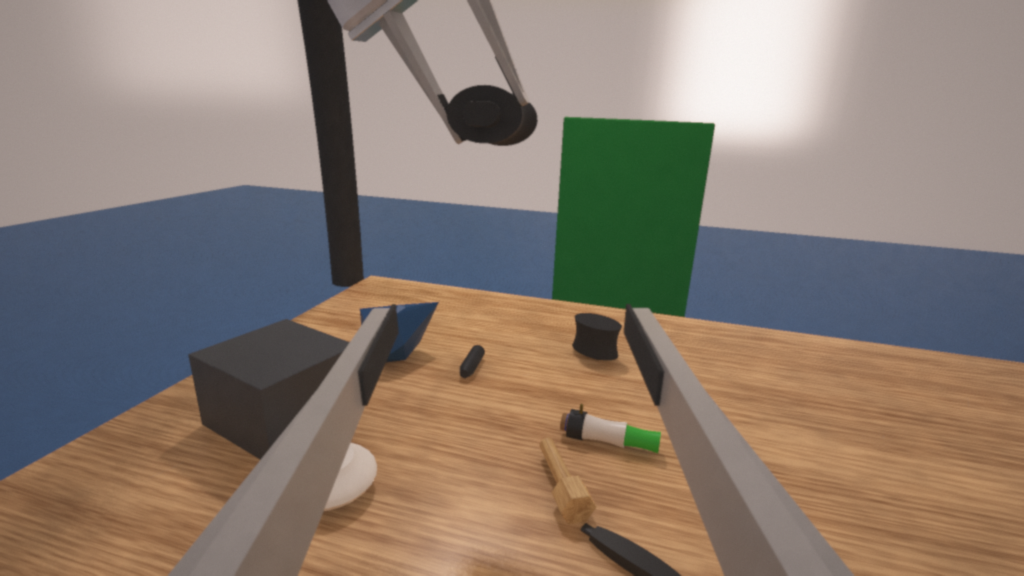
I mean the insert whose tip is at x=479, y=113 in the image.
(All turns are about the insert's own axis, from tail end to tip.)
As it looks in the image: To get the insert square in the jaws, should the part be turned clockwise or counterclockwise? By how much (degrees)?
30 deg counterclockwise

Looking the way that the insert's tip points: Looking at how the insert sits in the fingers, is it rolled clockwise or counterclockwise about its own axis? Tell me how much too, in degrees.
30 deg counterclockwise

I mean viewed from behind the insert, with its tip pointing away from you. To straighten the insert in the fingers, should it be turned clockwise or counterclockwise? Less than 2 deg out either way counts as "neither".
clockwise

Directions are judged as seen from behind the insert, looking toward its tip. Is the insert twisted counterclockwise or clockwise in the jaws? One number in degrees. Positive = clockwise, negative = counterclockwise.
-30
